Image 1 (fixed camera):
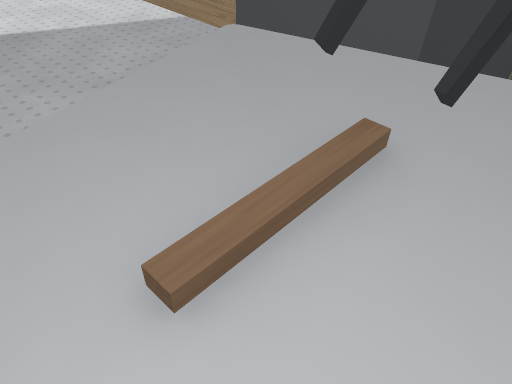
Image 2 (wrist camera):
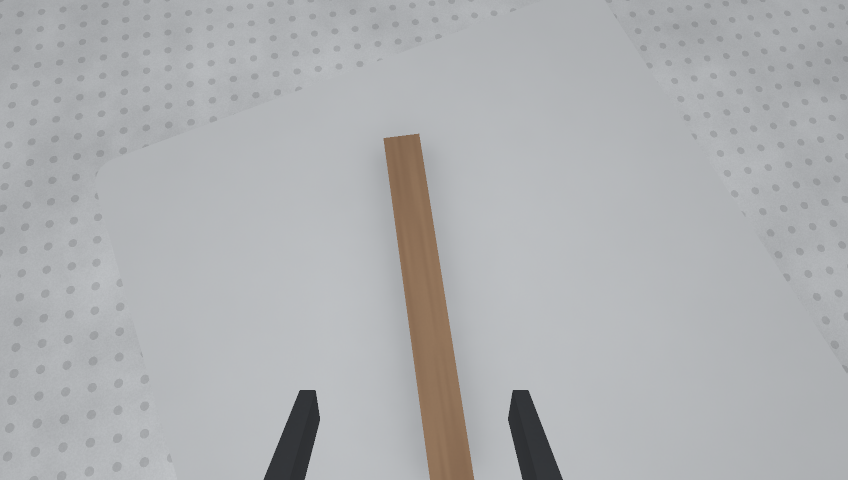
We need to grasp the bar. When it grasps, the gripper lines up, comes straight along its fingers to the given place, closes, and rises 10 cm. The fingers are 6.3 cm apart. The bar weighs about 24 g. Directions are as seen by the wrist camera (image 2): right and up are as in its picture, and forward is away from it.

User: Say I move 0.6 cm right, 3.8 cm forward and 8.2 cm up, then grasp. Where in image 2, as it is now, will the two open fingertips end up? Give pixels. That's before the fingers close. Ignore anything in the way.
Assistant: [356, 173] and [504, 175]

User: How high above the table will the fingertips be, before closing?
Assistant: 4.5 cm

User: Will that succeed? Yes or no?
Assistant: No
